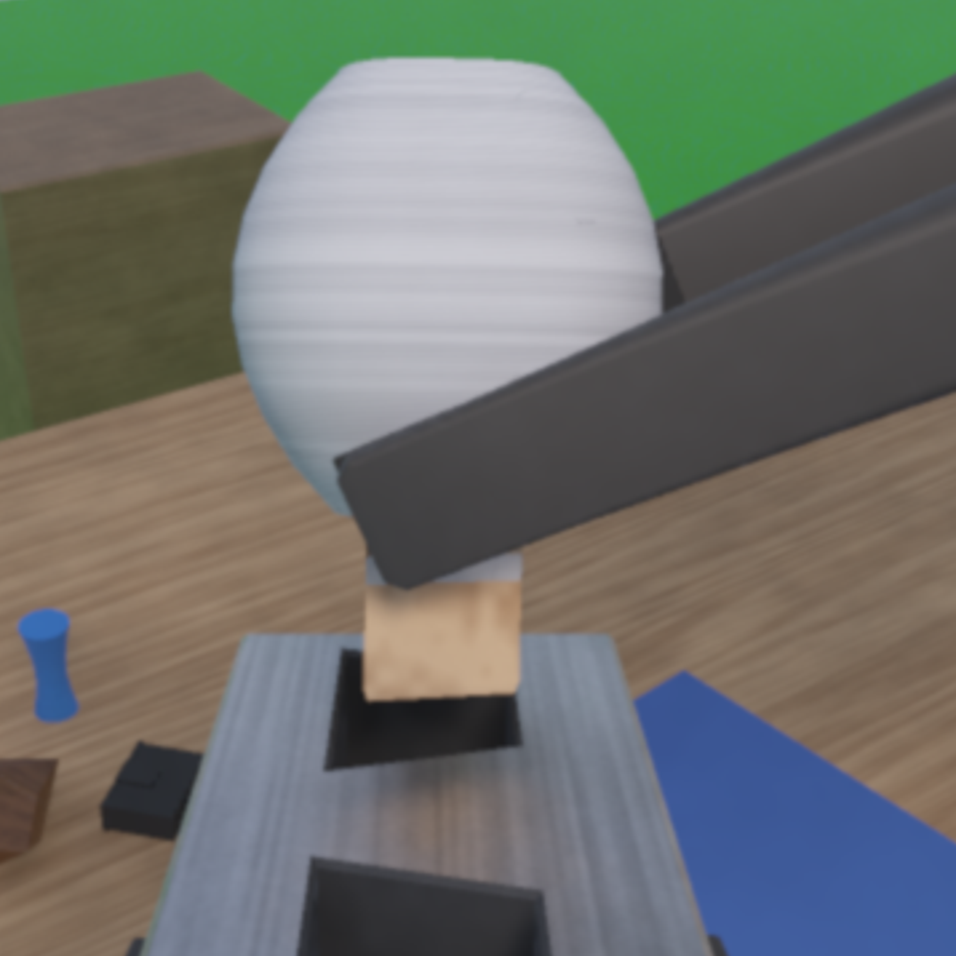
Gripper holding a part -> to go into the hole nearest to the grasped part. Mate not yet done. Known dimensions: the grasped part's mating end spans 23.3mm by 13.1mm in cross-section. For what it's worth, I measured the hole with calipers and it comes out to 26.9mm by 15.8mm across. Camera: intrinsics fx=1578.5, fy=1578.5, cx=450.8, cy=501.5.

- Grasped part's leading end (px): [438, 675]
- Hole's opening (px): [425, 704]
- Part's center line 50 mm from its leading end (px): [447, 109]
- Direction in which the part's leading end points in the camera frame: [-0.02, 1.00, 0.08]
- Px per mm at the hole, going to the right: 10.9
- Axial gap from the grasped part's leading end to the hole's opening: 3 mm
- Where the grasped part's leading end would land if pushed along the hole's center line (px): [438, 711]

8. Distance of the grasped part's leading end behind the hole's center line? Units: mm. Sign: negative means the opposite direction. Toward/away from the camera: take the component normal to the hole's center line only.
-2

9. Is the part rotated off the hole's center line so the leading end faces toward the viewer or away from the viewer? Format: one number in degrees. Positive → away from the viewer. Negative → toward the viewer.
-11

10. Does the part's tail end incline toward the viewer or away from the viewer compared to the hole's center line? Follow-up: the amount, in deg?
Away, 11°

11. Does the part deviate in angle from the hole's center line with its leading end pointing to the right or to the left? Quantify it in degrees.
Left, 1°

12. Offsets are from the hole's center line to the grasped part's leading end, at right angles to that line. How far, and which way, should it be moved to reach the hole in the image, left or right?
1 mm left

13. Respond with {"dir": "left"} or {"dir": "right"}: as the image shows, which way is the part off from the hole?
{"dir": "right"}
